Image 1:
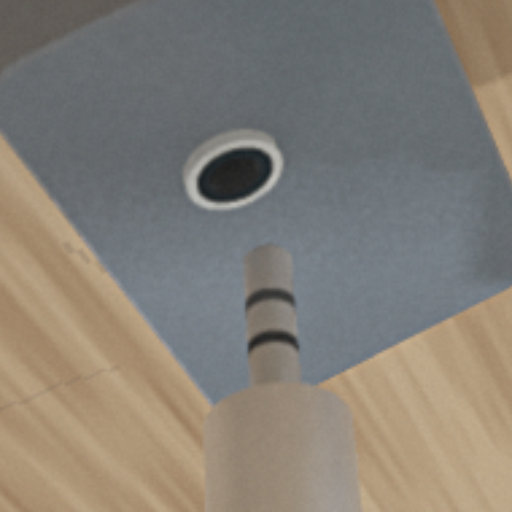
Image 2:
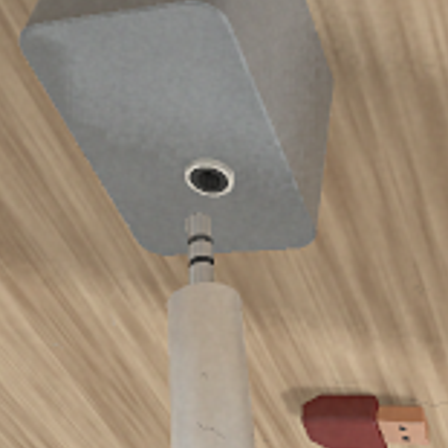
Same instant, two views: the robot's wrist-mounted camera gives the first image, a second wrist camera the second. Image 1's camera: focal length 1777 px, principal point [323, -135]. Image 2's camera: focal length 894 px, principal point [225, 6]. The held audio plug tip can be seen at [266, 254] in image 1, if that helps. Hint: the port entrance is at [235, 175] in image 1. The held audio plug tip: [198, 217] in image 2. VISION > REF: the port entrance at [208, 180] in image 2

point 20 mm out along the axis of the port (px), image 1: [320, 394]
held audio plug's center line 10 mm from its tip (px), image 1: [274, 373]
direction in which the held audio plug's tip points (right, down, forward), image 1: [-0.08, -0.64, 0.76]
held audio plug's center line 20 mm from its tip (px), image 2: [206, 345]
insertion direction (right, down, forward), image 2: [0.17, -0.64, 0.75]
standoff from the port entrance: 7 mm
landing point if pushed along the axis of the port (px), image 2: [207, 177]
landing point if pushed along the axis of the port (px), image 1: [237, 179]
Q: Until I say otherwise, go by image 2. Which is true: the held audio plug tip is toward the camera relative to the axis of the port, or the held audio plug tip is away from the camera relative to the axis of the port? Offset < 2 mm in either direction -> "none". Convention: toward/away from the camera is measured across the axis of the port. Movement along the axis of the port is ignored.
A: none
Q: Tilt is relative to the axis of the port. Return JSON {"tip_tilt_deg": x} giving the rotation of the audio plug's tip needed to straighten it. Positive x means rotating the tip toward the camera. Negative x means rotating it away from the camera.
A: {"tip_tilt_deg": 2}
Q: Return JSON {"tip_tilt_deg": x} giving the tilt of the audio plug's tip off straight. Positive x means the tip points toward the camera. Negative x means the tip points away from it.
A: {"tip_tilt_deg": -2}
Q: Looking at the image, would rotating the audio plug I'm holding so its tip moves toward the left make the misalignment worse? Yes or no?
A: Yes
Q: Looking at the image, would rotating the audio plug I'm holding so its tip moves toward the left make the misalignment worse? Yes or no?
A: Yes
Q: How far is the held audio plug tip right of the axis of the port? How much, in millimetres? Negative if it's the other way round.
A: 0
